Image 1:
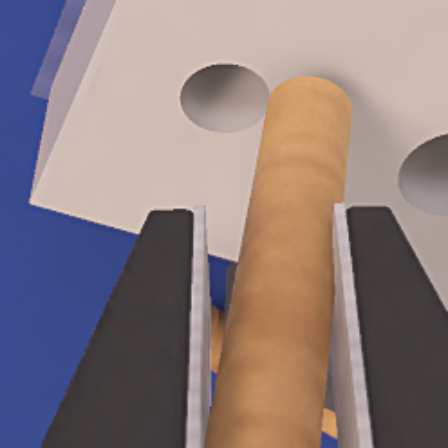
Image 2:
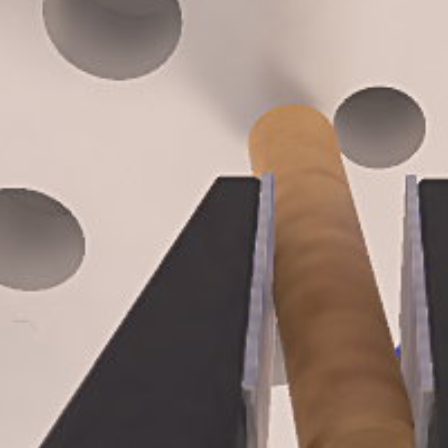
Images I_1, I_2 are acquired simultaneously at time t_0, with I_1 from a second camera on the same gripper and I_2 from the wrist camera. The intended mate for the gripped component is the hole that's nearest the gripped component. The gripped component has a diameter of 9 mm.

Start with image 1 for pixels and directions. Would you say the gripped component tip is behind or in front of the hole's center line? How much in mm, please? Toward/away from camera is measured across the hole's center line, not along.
In front, 0.2 mm
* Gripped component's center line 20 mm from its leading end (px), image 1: x=290, y=243
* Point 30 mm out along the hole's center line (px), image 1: x=224, y=320
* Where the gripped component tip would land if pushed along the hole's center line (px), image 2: x=291, y=131
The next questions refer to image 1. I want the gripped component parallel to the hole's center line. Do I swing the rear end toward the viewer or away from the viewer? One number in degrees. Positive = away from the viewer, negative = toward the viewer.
+0.7
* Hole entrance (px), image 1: x=225, y=99
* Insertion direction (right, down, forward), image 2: [0.00, -0.56, 0.83]
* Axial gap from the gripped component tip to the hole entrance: 1.8 mm
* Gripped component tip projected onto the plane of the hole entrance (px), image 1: x=309, y=94
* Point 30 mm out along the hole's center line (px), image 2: x=386, y=302
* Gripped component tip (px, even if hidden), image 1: x=310, y=105
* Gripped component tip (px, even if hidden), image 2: x=291, y=140
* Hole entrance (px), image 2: x=379, y=128
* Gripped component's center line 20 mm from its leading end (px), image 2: x=316, y=251
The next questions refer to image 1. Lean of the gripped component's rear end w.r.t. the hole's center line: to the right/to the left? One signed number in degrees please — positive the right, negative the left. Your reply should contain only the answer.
-8.3
